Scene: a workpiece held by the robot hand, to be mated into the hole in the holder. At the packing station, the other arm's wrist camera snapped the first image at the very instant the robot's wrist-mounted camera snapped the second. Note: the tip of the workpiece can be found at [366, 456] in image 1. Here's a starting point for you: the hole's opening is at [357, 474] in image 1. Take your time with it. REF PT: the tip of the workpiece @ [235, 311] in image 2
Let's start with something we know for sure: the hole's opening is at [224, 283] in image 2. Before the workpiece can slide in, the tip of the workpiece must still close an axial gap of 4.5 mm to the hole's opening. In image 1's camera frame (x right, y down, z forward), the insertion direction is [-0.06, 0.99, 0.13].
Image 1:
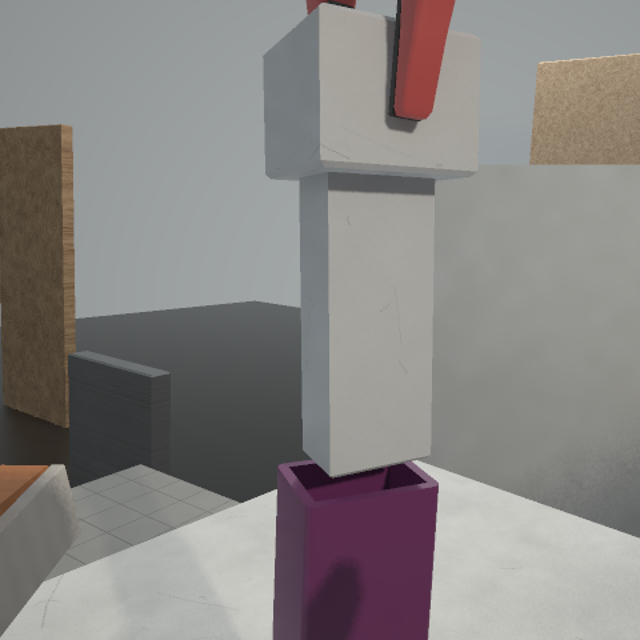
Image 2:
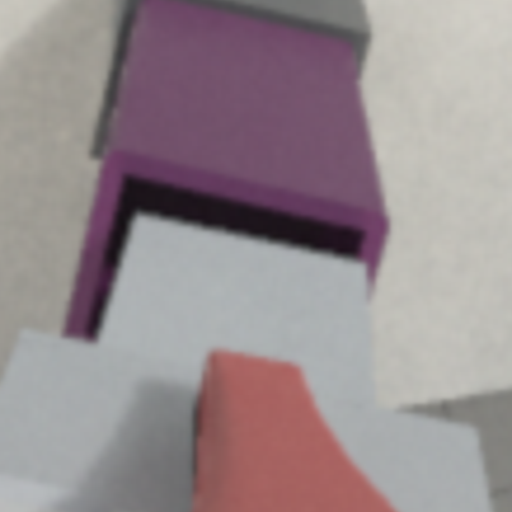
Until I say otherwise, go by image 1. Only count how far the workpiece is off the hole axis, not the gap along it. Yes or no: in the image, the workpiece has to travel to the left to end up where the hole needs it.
Yes
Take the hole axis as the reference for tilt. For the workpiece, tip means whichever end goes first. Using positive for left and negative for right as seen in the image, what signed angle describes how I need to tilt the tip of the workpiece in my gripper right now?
3°
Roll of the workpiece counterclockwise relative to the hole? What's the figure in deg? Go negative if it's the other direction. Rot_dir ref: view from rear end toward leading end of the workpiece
2
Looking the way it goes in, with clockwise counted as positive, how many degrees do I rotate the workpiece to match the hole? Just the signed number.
+2
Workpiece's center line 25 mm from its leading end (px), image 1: [366, 343]
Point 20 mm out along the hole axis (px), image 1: [361, 386]
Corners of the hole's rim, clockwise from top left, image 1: [288, 466], [391, 452], [427, 482], [315, 501]
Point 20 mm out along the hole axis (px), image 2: [222, 357]
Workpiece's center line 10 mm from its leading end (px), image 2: [230, 345]
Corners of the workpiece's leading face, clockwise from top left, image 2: [143, 221], [356, 267], [325, 400], [116, 354]
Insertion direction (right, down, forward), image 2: [0.04, -0.27, 0.96]
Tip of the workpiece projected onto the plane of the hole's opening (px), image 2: [235, 296]
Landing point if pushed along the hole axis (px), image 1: [365, 475]
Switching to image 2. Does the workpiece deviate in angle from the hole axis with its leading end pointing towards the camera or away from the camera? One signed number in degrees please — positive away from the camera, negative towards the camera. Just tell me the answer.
2
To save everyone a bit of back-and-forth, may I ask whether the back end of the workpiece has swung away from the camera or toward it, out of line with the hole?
Toward
